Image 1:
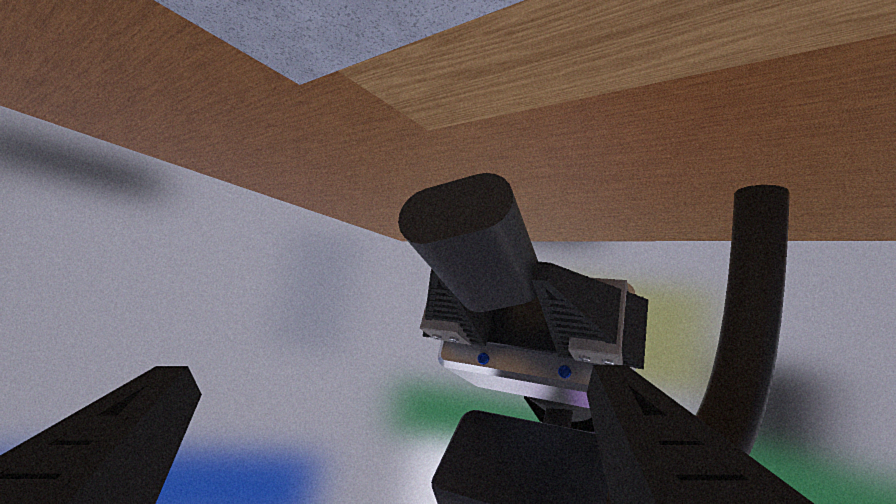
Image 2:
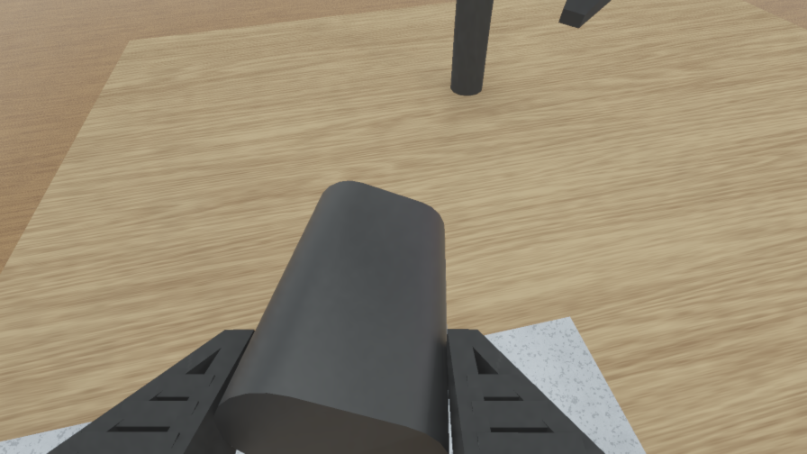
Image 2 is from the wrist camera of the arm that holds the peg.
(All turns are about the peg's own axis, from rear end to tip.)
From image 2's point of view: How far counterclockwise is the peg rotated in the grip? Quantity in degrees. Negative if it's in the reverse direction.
-19

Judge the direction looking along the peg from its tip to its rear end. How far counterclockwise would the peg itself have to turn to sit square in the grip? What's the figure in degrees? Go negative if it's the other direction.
-19

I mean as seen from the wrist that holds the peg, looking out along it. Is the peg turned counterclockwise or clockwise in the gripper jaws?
Clockwise

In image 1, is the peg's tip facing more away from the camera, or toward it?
Toward

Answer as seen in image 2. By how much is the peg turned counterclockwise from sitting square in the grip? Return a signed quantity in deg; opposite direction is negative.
-19
